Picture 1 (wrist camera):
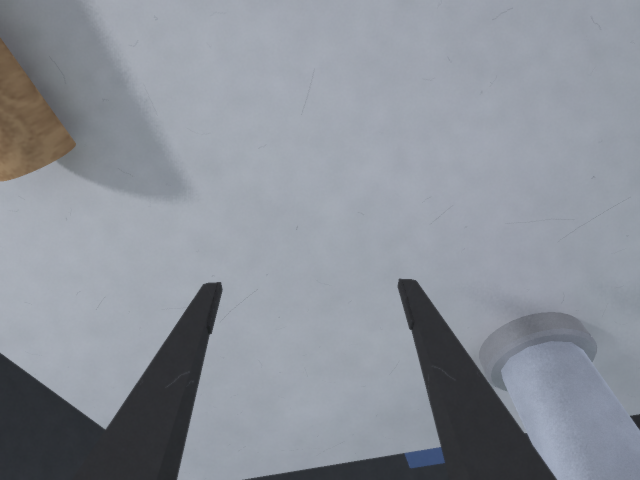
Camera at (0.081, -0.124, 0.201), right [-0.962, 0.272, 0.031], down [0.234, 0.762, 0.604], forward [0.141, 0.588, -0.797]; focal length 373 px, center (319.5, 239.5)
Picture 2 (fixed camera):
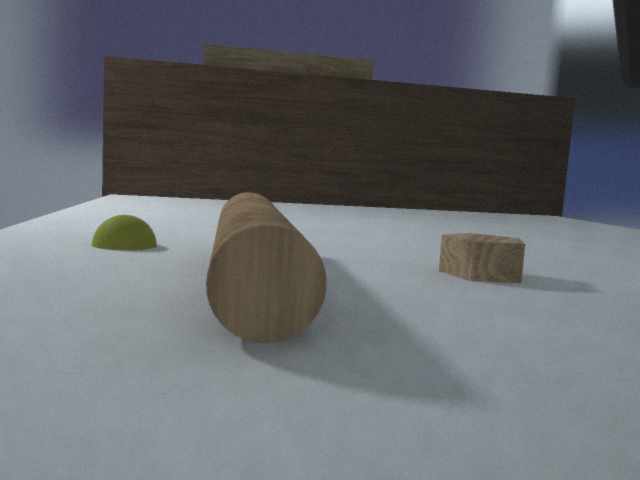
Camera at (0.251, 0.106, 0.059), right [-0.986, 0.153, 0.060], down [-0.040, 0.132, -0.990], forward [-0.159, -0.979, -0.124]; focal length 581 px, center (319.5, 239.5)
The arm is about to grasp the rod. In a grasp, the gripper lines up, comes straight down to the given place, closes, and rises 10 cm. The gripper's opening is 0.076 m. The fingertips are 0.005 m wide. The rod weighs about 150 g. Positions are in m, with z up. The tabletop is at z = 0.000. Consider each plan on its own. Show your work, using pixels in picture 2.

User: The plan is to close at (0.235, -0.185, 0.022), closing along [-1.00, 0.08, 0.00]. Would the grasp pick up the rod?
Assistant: Open fingertips: (181, 233) and (333, 241)
Their height above the table: 0.022 m
Way in: clear.
The fingers overlap it by 0.017 m from their tips.
Width at the pads: 0.038 m
Once gripped, the pads press on it about 5° from head-on.
Weight: about 150 g
Center of mass: (254, 242), 0.001 m horizontally from the middle of where it's gripped
The pads can hold that.
Answer: Yes

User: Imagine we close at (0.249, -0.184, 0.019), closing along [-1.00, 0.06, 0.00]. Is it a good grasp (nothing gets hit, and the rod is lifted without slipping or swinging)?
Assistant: Open fingertips: (151, 239) and (305, 246)
Their height above the table: 0.019 m
Way in: clear.
The fingers overlap it by 0.020 m from their tips.
Width at the pads: 0.039 m
Once gripped, the pads press on it head-on.
Weight: about 150 g
Center of mass: (254, 242), 0.003 m horizontally from the middle of where it's gripped
The pads can hold that.
Answer: Yes.

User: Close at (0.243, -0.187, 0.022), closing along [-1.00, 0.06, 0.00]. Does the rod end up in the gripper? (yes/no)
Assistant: Open fingertips: (165, 234) and (317, 241)
Their height above the table: 0.022 m
Way in: clear.
The fingers overlap it by 0.018 m from their tips.
Width at the pads: 0.039 m
Once gripped, the pads press on it about 5° from head-on.
Weight: about 150 g
Center of mass: (254, 242), 0.001 m horizontally from the middle of where it's gripped
The pads can hold that.
Answer: yes
